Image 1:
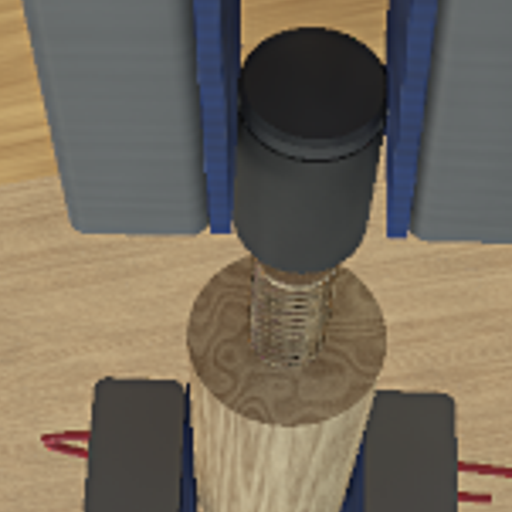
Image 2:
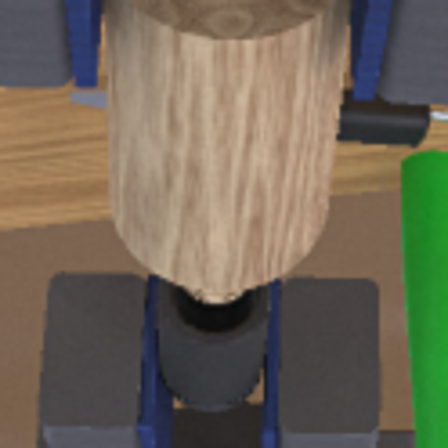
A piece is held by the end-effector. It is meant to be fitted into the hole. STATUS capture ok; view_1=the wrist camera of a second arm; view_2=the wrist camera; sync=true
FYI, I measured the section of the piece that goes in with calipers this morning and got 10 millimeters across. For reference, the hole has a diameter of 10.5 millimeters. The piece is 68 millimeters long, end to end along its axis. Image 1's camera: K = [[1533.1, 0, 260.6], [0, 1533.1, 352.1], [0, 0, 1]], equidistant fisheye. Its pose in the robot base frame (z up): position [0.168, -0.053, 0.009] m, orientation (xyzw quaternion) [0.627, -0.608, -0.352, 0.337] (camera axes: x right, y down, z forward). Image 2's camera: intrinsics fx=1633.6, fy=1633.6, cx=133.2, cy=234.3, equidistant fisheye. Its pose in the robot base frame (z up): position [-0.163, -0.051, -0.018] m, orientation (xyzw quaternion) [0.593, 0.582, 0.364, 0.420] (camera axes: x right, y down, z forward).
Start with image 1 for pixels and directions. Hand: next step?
It's lined up and straight, so slide it straight in.

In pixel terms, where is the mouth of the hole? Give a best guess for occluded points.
[300, 217]

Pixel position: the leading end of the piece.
[296, 251]

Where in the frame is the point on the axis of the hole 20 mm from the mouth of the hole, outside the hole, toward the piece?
[290, 306]

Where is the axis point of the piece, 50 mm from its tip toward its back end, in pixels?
[276, 433]

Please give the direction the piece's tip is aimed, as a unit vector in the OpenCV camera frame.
[0.04, -0.46, -0.89]

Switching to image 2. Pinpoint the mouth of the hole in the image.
[214, 293]

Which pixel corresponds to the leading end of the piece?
[215, 269]

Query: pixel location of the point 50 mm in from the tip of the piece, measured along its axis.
[225, 47]

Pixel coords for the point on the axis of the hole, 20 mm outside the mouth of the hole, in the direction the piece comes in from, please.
[217, 222]

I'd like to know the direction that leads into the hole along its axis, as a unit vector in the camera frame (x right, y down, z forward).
[0.02, 0.45, 0.89]

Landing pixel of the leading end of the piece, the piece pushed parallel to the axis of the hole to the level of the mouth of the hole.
[214, 293]

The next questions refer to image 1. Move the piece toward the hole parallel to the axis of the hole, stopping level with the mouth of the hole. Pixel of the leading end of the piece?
[300, 217]
